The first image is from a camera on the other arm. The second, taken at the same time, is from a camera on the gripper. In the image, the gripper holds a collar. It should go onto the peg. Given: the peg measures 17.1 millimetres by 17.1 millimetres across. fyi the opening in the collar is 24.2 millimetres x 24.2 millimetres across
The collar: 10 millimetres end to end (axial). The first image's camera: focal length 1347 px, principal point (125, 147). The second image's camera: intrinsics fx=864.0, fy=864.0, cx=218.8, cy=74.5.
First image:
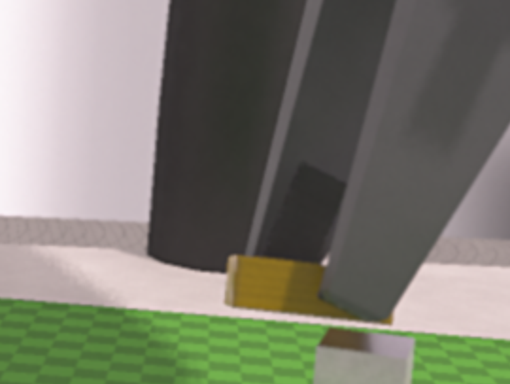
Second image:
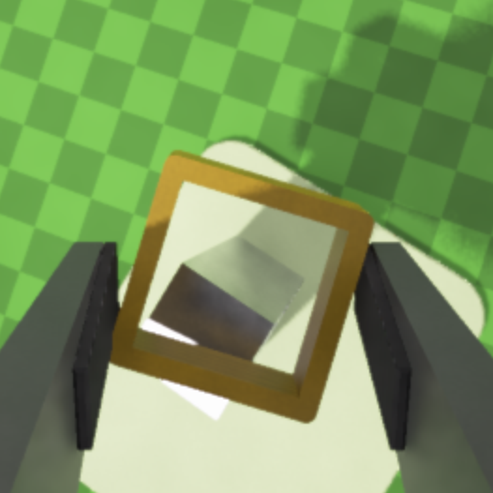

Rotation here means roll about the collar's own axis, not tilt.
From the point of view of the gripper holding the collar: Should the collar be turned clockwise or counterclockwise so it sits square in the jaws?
counterclockwise
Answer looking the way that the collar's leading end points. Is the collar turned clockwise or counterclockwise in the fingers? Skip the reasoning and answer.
clockwise
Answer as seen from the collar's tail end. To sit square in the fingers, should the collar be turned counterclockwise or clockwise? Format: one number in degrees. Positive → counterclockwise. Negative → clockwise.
17
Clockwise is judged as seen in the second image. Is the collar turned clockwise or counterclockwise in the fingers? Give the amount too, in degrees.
clockwise, 17°
